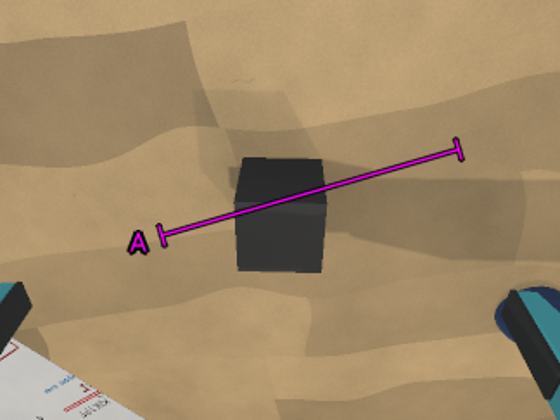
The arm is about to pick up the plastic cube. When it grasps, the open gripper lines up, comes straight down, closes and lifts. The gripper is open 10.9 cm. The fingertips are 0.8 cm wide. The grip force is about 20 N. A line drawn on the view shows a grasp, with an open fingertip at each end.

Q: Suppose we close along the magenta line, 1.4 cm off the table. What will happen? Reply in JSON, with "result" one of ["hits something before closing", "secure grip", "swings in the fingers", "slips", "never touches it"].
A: {"result": "secure grip"}
